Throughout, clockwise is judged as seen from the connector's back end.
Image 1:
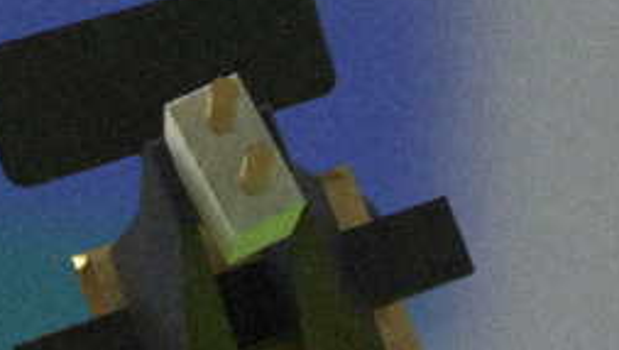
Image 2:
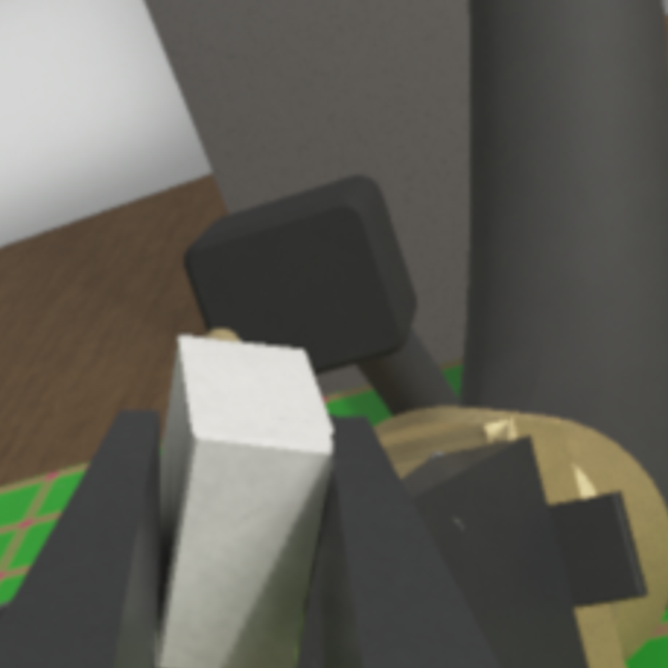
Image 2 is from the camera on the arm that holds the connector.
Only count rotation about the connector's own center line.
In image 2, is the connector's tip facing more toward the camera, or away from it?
Away
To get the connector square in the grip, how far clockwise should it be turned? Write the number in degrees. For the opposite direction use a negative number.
-8
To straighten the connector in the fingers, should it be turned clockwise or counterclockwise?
Counterclockwise
